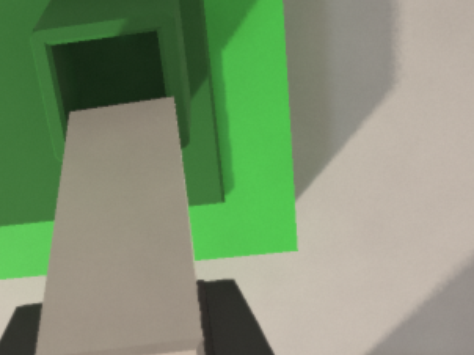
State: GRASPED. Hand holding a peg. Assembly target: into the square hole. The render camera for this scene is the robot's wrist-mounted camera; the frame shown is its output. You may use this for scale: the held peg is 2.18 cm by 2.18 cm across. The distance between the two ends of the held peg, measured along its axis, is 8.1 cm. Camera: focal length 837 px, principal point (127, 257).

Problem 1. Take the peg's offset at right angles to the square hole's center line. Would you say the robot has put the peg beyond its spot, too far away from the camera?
Yes
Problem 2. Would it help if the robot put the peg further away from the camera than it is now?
No
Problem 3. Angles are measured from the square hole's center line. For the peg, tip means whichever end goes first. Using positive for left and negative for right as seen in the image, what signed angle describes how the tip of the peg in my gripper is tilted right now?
4°
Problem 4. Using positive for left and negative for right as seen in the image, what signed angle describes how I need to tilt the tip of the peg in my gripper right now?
-4°
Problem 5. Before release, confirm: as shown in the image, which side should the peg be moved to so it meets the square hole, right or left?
Left
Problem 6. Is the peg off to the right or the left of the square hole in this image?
The right
